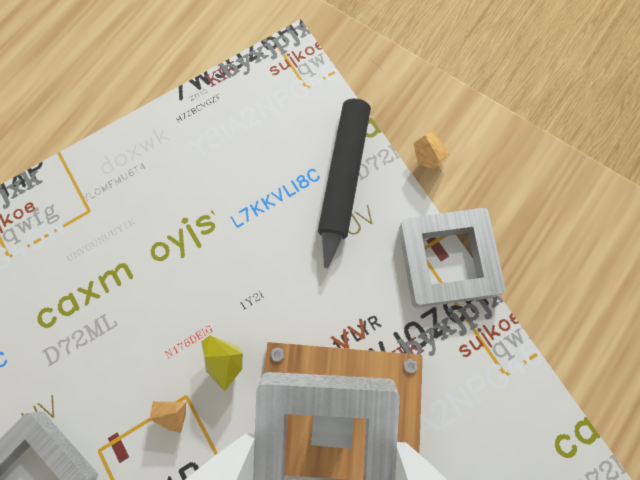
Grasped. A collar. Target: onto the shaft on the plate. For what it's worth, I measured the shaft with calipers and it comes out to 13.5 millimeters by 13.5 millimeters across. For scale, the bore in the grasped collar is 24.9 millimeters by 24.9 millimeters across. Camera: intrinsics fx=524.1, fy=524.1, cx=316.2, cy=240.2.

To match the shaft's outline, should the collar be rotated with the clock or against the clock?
with
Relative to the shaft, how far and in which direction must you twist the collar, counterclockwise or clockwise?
Twist it 2° clockwise.
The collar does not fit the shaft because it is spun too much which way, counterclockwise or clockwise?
counterclockwise
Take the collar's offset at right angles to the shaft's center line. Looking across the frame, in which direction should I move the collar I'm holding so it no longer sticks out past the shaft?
To the right.
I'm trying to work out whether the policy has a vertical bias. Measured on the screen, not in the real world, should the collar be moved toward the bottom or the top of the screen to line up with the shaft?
Top
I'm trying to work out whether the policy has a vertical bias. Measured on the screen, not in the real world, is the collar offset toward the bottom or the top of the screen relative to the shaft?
Bottom
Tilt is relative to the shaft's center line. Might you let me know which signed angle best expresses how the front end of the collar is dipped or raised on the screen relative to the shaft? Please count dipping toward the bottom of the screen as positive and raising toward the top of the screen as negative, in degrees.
-18°
